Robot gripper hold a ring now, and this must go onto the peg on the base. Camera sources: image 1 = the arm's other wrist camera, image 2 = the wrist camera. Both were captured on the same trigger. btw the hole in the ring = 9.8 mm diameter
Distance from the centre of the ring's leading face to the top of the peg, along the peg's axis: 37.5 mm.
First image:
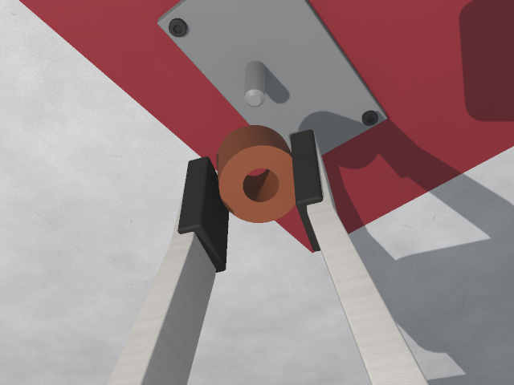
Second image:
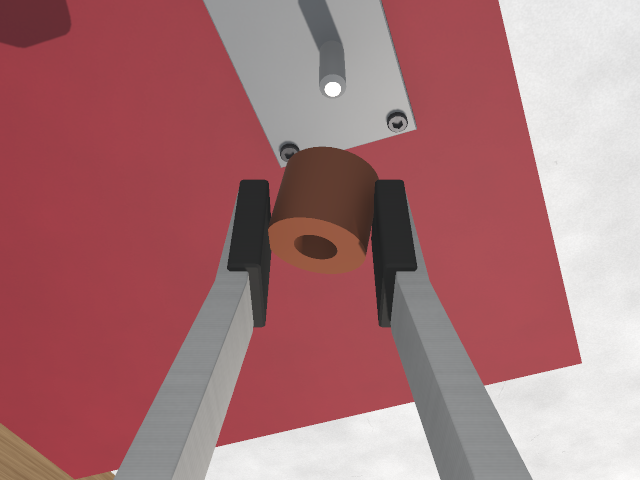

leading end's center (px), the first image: (253, 160)
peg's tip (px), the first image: (254, 100)
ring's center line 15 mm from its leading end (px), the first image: (259, 179)
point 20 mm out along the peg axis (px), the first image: (254, 133)
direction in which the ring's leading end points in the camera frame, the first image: [-0.11, -0.39, 0.91]
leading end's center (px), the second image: (332, 177)
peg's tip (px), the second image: (332, 89)
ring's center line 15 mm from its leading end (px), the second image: (319, 230)
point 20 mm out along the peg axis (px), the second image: (334, 128)
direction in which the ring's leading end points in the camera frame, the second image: [0.20, -0.83, 0.52]
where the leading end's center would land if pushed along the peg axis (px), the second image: (330, 96)
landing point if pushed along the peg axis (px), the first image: (254, 94)
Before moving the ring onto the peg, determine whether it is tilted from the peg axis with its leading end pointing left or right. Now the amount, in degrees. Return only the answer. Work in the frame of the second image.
right, 12°
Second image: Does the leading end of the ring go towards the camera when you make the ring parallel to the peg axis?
no
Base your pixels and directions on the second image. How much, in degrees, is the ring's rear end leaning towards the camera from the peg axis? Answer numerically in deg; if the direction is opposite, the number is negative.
-16
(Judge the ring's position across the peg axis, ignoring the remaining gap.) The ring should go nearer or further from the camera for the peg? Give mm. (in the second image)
Nearer, 2.3 mm.
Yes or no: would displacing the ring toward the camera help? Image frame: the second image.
Yes
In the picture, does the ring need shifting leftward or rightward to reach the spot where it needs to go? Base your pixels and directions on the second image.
It needs shifting rightward.
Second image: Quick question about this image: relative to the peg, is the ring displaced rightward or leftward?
It's displaced leftward.
